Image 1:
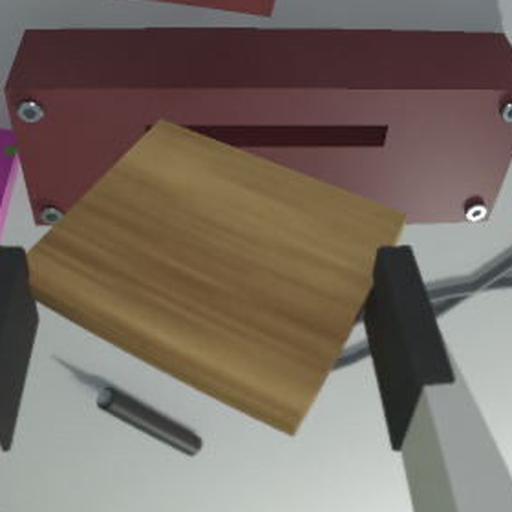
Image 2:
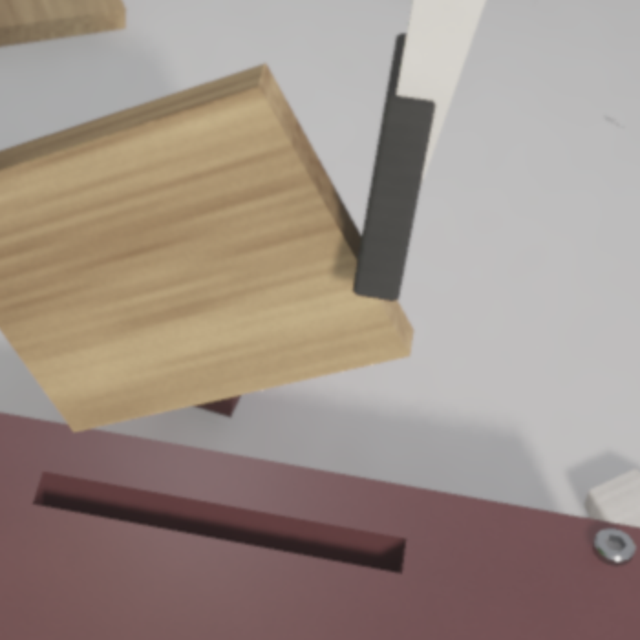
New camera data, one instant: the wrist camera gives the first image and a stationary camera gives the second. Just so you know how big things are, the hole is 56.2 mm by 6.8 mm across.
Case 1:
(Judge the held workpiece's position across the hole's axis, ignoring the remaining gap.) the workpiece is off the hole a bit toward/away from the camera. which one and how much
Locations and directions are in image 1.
toward, 8.8 mm
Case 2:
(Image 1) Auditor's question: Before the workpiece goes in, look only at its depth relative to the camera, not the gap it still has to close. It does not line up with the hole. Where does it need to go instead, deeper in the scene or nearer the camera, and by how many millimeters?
Deeper in the scene, 8.8 mm
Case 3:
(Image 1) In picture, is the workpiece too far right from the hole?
Yes
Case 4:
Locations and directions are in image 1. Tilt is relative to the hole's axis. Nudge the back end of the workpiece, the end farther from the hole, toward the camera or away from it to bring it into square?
Away from it
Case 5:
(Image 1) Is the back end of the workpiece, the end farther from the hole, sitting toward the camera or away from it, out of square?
Toward the camera
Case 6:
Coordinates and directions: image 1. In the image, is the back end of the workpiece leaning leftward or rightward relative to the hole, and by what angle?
Leftward, 30°
